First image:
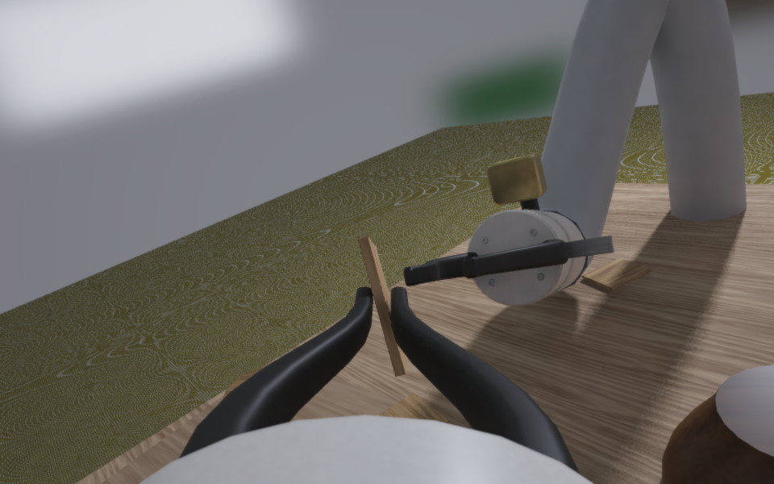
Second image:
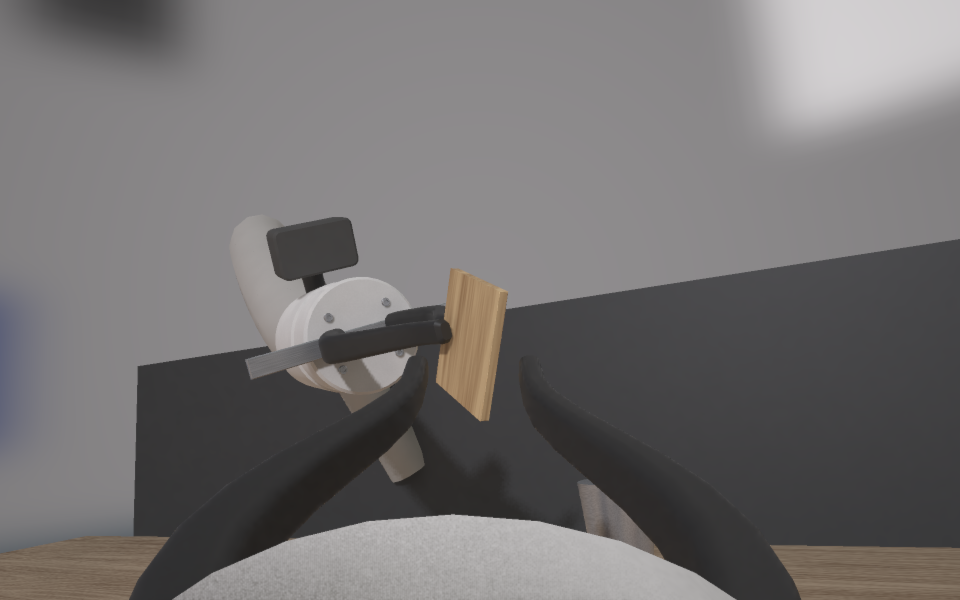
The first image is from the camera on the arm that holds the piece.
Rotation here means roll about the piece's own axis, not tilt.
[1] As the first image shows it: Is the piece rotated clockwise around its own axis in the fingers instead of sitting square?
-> No
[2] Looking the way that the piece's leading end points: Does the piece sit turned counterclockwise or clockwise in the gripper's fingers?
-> Counterclockwise
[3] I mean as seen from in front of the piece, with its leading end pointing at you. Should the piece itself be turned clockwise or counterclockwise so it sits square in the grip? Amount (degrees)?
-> 16° counterclockwise
